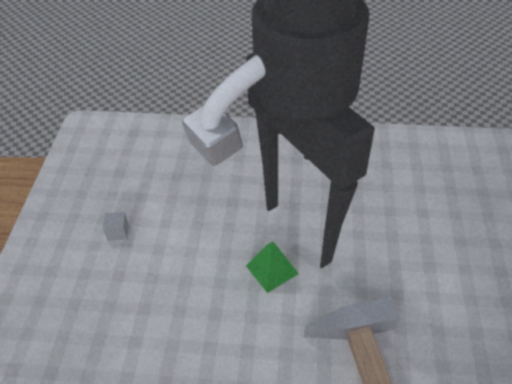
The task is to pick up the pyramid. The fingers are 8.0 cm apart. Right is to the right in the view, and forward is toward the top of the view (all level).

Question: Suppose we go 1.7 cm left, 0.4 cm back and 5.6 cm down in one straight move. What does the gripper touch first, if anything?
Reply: The table
